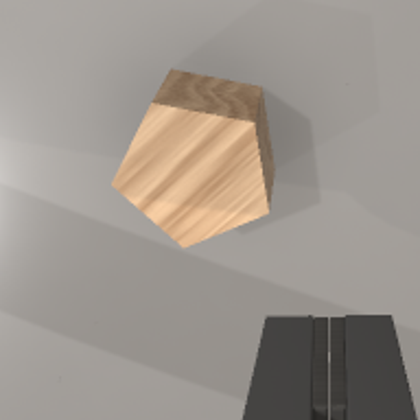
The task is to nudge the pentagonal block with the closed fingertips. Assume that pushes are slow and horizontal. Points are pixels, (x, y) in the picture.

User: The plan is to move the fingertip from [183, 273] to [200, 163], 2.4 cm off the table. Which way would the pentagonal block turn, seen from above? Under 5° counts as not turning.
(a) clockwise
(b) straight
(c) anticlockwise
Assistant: b
